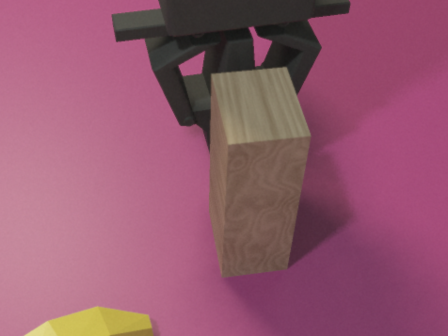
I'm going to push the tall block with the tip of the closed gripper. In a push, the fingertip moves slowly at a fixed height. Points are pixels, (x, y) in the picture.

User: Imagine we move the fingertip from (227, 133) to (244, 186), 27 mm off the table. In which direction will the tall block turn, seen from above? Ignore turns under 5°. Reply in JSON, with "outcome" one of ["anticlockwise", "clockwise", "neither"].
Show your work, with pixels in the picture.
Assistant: In the picture, it goes mostly down.
The center of mass is at (252, 179). Projected to the push's height, it's at (249, 202).
The push's line passes through the center of mass.
Pushing down, through the center of mass, slides it with almost no turn.
Answer: {"outcome": "neither"}
